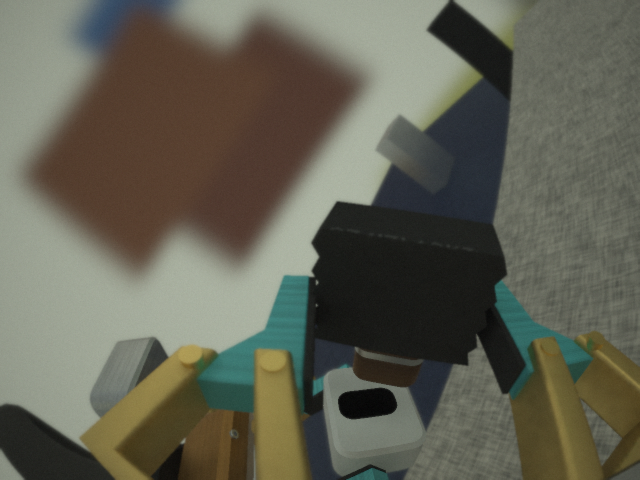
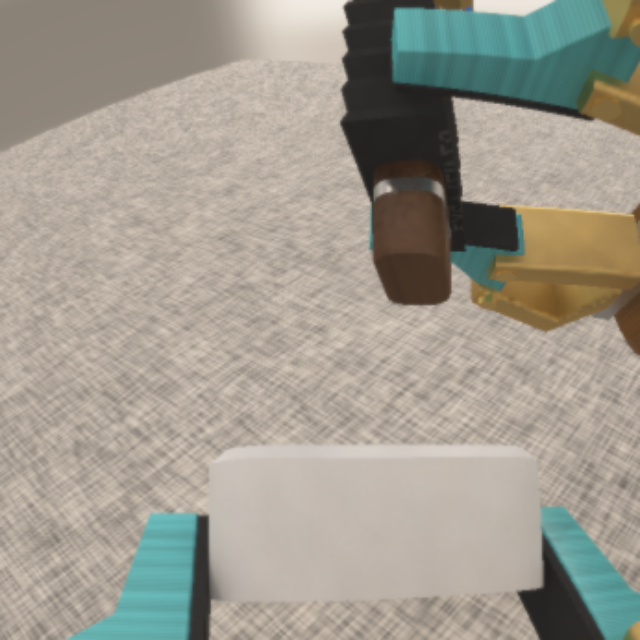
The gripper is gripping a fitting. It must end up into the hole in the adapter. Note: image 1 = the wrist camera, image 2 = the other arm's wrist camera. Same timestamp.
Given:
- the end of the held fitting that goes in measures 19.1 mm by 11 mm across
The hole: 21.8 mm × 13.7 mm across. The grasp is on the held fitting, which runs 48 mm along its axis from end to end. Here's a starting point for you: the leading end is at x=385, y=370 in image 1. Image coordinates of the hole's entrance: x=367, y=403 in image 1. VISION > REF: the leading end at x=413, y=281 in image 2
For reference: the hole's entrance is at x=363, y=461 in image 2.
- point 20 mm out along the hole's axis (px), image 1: x=373, y=366
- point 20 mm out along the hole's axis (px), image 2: x=357, y=327
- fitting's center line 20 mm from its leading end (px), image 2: x=413, y=178
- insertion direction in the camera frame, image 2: [0.00, 0.98, -0.18]
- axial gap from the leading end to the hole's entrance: 28.2 mm
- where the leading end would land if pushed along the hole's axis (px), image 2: x=428, y=461
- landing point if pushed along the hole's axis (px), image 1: x=374, y=423
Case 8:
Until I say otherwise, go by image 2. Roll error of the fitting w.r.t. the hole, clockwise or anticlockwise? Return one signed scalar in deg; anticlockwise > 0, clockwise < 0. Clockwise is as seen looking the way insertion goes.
-23
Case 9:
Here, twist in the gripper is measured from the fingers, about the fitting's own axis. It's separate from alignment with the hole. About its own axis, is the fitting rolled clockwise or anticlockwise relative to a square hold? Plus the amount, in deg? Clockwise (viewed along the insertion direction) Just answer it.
16 degrees clockwise
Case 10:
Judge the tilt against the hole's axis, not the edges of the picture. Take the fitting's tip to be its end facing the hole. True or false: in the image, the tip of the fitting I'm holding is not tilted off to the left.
False
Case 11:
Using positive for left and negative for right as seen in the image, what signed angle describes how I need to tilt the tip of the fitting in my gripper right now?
-6°
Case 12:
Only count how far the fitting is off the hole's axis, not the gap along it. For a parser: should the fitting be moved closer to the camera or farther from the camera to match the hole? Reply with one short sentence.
It should be moved closer to the camera.
